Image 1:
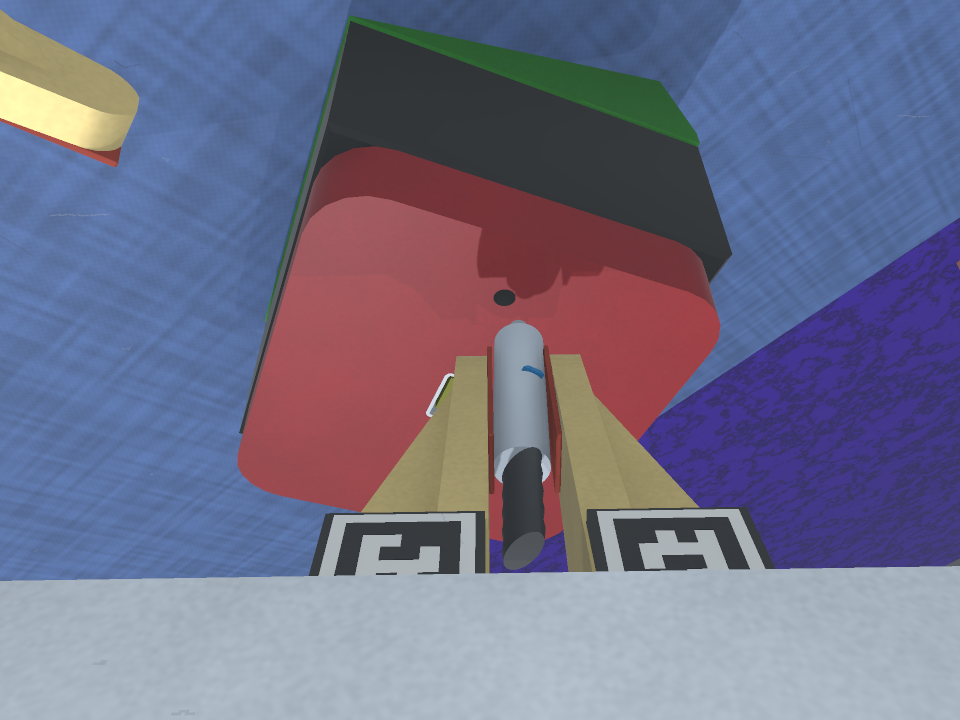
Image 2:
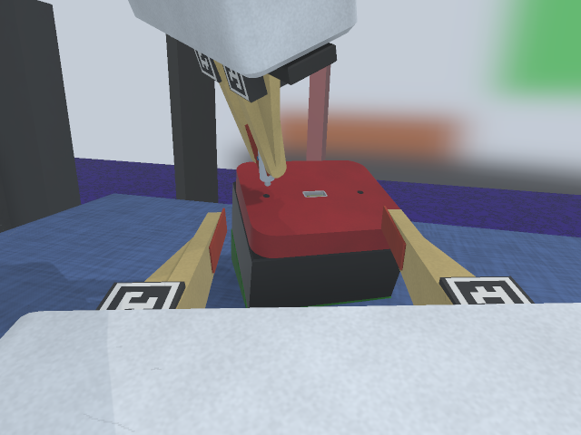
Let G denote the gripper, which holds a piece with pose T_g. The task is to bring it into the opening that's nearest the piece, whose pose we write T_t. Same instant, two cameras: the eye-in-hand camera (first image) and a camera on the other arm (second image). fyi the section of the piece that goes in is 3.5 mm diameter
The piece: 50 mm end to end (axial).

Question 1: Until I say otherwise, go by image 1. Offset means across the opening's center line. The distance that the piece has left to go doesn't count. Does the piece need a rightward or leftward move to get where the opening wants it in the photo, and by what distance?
Leftward, 2.2 mm
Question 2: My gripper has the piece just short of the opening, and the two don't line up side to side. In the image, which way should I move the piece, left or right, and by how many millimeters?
Left, 2.2 mm
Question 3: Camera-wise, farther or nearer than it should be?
Farther
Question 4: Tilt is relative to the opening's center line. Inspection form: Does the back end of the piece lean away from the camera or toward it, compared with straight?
The back end leans 9° toward the camera.
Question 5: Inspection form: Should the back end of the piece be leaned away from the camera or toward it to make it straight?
The back end should be leaned 9° away from the camera.
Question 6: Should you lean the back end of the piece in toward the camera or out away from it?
away
